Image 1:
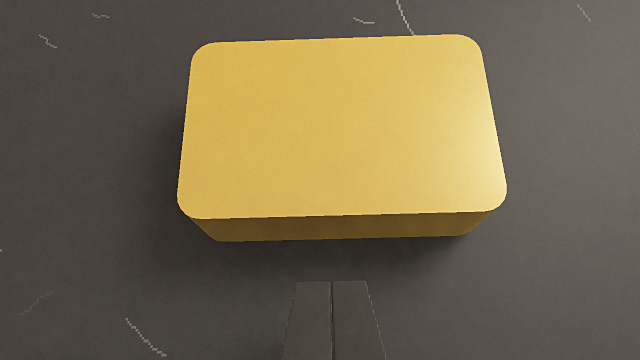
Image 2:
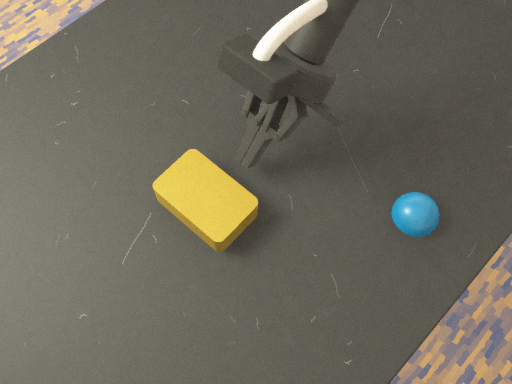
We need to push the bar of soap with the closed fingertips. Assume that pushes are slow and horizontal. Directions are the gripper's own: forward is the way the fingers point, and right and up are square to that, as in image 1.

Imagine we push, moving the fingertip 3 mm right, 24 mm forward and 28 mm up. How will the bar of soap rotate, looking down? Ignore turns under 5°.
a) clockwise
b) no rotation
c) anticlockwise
b

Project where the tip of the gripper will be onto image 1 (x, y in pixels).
[338, 177]

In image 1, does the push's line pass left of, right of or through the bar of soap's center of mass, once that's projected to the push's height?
Through it

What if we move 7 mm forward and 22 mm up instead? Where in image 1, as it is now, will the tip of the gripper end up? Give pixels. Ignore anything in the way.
[329, 222]

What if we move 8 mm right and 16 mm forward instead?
[356, 276]
